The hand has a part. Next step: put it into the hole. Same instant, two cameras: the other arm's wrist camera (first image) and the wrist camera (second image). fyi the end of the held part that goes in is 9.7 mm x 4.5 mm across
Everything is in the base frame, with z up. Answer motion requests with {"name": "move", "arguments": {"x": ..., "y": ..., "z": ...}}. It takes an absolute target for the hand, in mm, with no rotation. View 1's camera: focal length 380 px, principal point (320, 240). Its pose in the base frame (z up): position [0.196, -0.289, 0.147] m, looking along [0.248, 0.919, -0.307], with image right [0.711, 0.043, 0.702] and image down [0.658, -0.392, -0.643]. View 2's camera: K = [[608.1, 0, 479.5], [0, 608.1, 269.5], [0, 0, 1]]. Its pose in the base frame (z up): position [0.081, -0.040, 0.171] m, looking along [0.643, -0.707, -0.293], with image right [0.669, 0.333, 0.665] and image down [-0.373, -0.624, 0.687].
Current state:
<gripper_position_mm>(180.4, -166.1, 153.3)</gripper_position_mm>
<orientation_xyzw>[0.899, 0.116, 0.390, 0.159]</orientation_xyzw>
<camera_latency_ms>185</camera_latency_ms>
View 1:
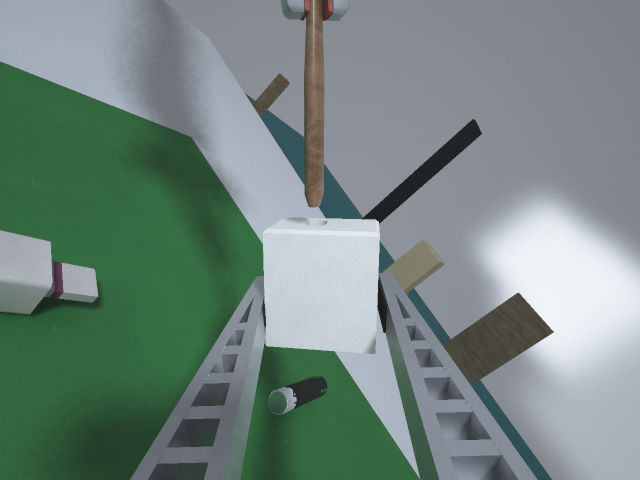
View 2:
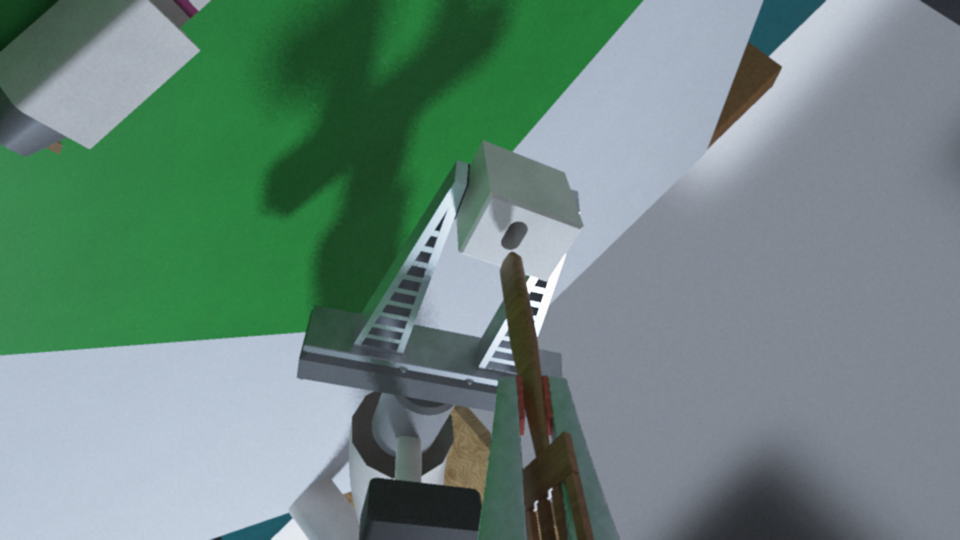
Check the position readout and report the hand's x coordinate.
180.4 mm
